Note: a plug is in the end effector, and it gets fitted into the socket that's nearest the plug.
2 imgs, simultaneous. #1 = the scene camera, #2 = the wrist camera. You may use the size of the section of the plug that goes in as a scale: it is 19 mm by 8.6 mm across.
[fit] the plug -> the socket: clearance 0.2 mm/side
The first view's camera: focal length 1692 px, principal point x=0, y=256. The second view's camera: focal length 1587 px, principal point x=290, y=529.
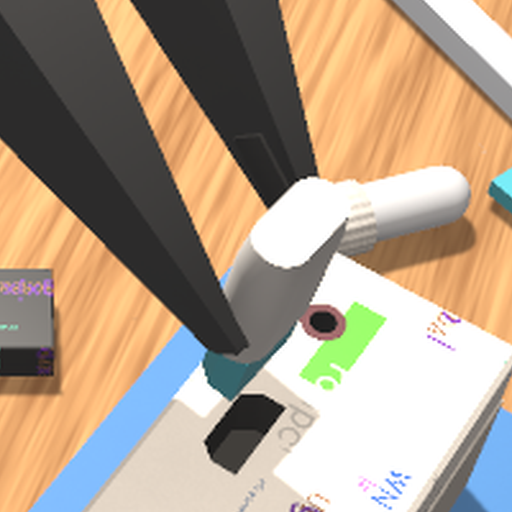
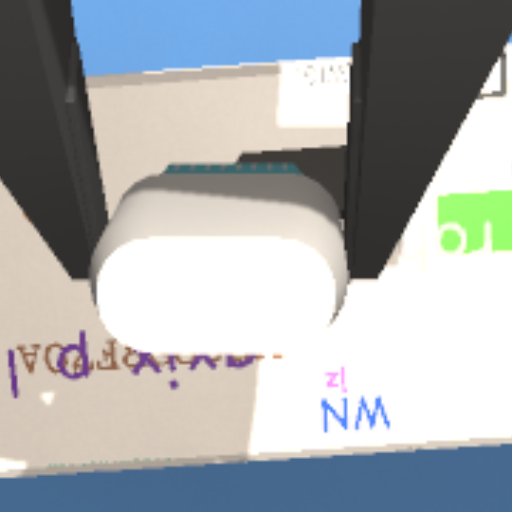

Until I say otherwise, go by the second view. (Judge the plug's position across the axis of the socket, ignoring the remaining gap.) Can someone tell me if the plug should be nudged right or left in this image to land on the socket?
It should be nudged right.
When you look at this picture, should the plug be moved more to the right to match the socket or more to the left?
right
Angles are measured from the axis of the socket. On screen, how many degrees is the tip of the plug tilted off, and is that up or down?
7°, up
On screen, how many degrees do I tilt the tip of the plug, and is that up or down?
7°, down
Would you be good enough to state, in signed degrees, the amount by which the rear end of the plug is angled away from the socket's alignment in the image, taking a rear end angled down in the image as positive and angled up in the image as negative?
+7°
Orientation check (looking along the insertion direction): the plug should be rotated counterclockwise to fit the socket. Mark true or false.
True
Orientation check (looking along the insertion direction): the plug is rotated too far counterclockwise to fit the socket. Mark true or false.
False
